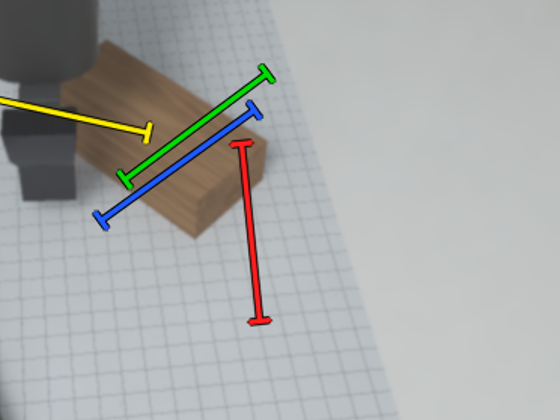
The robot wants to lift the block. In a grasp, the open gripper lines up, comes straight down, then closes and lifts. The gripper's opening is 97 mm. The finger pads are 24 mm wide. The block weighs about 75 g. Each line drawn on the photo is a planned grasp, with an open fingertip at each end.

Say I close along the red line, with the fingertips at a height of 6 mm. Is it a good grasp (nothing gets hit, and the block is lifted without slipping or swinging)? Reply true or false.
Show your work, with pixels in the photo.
Open fingertips: [259, 321] and [241, 143]
Way in: a finger hits the block at [218, 113].
Answer: false
